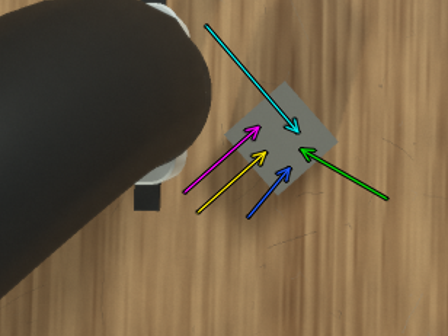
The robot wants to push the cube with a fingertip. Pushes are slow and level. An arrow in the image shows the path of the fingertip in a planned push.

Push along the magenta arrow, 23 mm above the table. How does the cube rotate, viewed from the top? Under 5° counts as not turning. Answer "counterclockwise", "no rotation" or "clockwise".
clockwise
